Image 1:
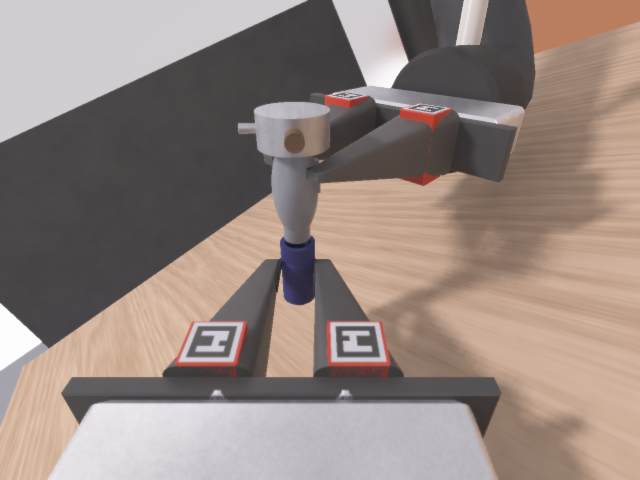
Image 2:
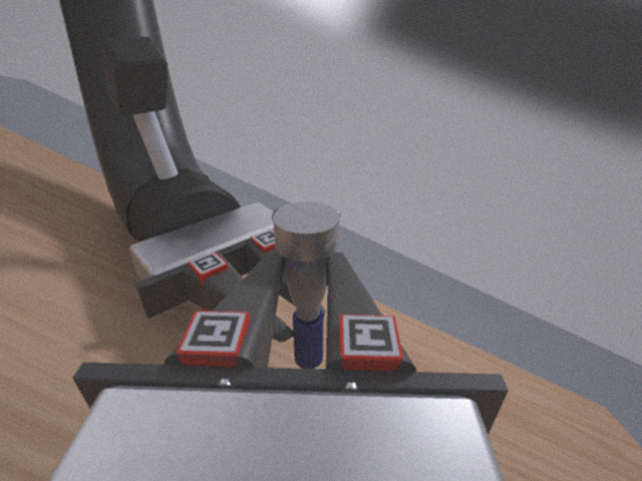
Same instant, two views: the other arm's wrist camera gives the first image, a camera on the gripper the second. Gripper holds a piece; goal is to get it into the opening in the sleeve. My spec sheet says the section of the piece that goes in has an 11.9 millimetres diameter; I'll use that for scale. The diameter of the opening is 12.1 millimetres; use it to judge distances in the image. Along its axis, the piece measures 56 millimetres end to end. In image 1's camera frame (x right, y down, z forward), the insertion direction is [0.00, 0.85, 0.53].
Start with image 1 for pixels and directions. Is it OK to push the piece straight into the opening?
Yes. It's lined up and straight, so slide it straight in.

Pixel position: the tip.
(297, 237)

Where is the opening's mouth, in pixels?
(297, 241)

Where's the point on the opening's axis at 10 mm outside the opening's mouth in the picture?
(296, 222)

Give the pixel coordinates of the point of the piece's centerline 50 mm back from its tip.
(292, 125)

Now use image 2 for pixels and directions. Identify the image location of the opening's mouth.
(308, 316)

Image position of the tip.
(307, 313)

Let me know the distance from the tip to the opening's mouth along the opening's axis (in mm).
2 mm

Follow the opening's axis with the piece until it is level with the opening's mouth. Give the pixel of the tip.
(308, 316)

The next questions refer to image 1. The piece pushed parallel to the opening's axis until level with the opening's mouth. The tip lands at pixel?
(297, 241)
